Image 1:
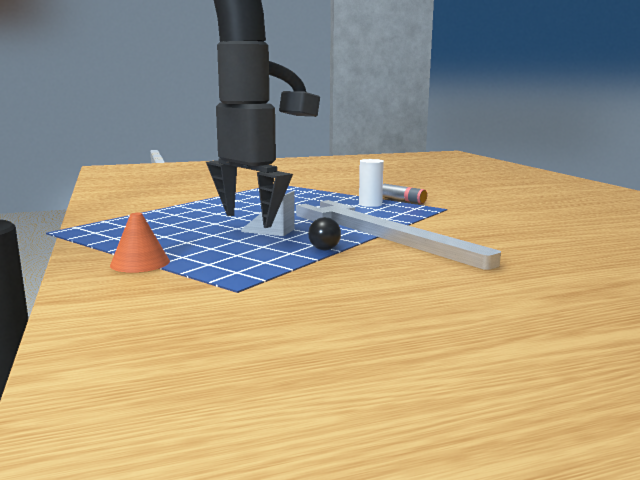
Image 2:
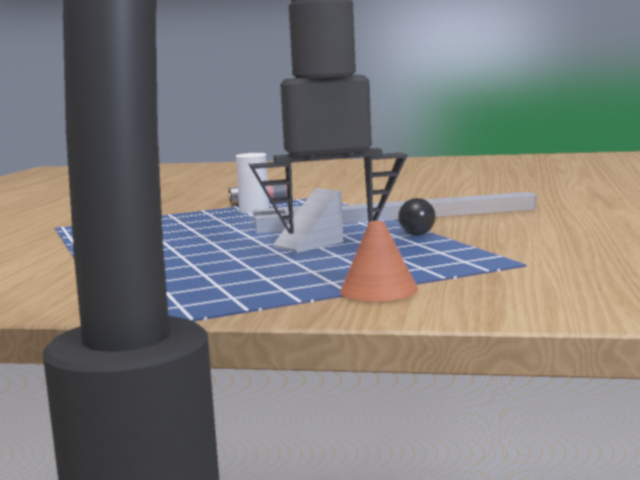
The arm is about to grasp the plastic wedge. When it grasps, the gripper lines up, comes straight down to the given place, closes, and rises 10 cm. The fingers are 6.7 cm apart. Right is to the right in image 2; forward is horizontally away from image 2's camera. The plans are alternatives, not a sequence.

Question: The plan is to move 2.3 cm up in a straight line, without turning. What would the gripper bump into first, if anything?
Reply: Nothing

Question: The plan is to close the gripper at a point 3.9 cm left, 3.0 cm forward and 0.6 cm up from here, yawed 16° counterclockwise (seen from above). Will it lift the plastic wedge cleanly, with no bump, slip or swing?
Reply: No

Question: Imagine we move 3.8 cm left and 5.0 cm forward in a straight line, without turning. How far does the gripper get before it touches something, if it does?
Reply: About 3.7 cm

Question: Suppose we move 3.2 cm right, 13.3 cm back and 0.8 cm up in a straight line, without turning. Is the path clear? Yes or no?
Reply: Yes
